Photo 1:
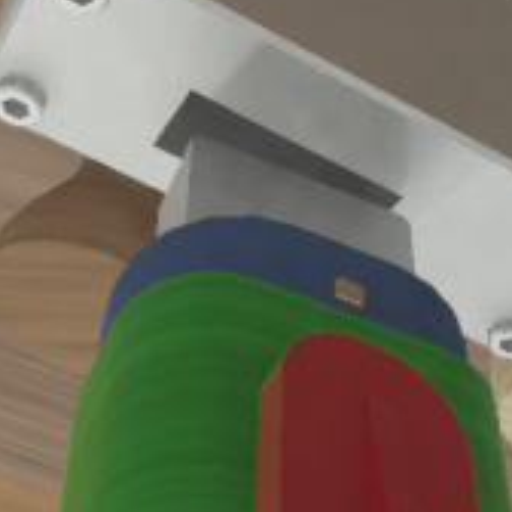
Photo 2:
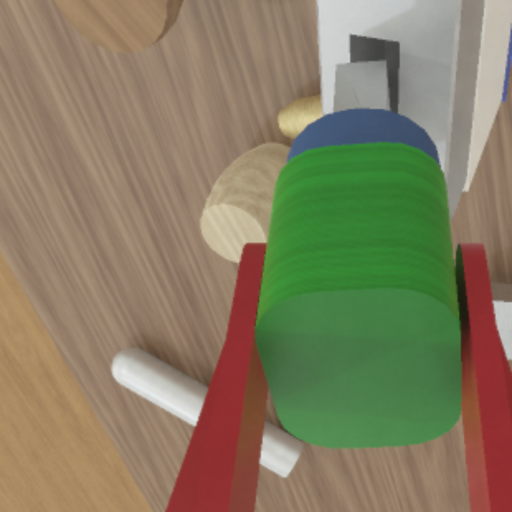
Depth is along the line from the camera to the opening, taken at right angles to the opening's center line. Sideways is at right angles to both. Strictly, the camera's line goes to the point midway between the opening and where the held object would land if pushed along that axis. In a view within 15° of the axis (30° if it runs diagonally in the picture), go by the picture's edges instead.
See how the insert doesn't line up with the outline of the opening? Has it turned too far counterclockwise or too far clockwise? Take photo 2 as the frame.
counterclockwise
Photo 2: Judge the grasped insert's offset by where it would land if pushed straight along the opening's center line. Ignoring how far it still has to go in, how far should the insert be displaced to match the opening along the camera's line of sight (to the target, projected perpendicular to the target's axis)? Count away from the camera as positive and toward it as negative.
-2 mm
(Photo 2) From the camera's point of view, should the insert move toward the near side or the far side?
Toward the near side.
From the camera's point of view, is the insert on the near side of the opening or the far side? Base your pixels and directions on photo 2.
The far side.
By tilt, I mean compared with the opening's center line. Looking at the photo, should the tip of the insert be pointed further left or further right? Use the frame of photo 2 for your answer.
It should be pointed further right.
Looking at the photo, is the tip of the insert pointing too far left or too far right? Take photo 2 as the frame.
It's pointing too far left.
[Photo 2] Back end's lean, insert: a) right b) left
a
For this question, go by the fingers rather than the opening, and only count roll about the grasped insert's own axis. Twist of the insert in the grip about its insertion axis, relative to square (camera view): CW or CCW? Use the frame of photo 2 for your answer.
CCW
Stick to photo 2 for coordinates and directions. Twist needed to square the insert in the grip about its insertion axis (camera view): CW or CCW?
CW
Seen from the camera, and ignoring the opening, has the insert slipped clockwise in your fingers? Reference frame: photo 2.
No
